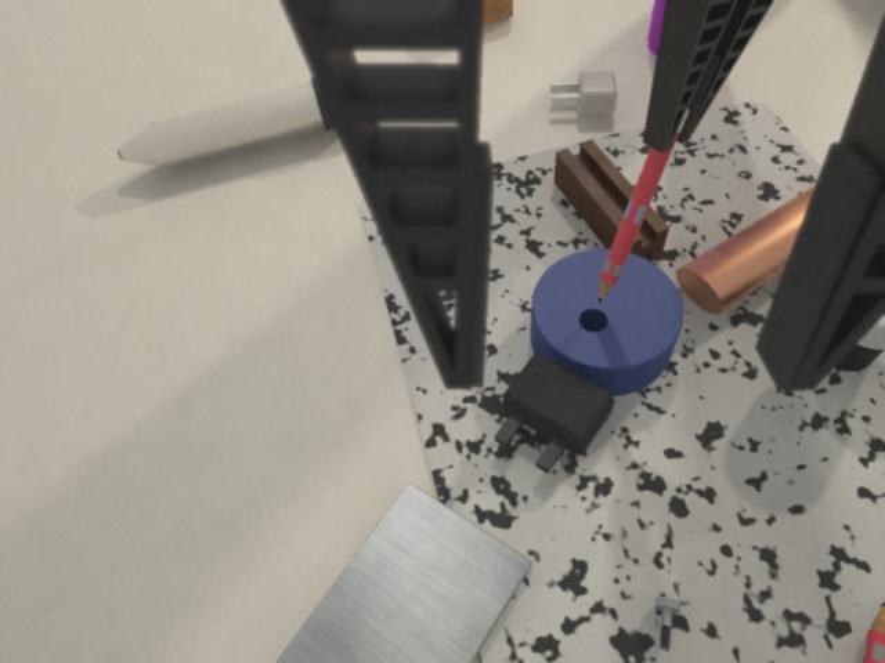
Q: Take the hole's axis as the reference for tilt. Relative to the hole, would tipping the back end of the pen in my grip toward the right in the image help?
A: No
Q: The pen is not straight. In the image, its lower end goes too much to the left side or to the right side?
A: left
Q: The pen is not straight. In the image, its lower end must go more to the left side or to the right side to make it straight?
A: right
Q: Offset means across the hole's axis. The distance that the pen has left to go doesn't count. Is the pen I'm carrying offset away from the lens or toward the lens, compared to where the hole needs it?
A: It's offset away from the lens.
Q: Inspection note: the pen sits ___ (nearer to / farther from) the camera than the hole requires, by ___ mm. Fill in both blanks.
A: Farther from, 7.4 mm
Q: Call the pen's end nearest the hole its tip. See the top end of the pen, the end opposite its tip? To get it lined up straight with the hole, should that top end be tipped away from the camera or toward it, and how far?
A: Toward the camera, 15 degrees.
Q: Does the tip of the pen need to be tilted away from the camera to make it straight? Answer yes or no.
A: yes
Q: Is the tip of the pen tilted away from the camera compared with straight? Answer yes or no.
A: no
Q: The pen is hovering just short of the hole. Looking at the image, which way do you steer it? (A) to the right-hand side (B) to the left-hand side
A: B
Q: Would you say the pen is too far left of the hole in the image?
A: No
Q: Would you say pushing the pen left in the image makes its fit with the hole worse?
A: No
